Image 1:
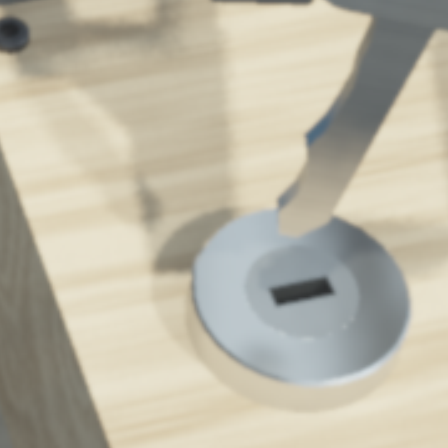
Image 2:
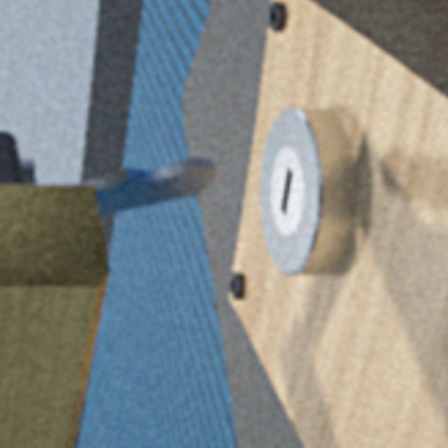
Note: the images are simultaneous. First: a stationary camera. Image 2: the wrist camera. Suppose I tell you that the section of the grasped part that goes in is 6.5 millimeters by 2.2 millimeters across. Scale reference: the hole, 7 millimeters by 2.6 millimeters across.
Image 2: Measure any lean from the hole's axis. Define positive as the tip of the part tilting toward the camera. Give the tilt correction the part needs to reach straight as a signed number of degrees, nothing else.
-4

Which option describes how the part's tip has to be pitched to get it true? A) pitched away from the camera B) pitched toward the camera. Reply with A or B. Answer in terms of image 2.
A

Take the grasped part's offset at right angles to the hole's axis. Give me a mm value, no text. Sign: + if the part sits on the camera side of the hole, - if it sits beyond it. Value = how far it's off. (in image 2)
1.8

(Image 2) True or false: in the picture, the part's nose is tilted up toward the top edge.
True

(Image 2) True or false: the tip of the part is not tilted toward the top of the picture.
False

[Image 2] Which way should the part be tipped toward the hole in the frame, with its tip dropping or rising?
dropping

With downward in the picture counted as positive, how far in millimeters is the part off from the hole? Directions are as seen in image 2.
-3.0 mm

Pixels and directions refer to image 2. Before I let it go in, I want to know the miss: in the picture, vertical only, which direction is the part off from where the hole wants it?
Up
